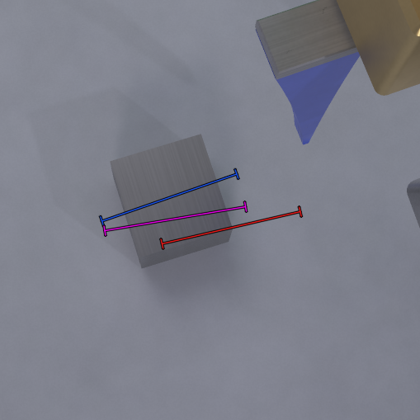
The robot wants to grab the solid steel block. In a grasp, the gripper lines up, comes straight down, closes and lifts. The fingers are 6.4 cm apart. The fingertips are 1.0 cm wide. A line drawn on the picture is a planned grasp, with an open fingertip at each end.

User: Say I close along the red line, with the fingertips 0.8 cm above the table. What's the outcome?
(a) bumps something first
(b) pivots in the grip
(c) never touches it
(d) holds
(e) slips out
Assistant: a
